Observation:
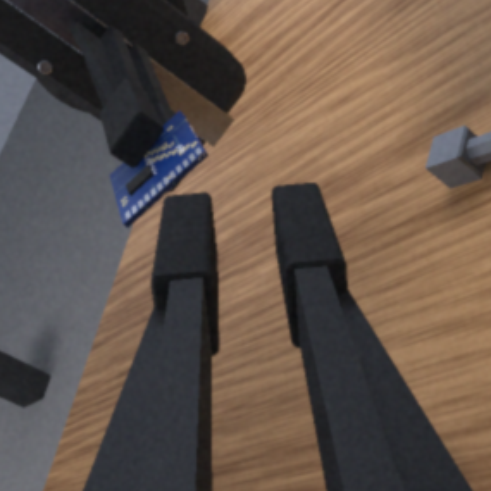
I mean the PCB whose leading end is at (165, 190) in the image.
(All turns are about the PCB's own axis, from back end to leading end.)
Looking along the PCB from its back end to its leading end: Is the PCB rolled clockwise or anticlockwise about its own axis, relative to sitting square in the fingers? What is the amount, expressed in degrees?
Anticlockwise, 11.4°

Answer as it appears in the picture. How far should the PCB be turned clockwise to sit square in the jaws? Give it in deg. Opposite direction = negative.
-11.4

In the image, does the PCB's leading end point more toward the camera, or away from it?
Toward

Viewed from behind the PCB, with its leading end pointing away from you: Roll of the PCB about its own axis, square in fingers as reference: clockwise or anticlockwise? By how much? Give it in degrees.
Anticlockwise, 11.4°
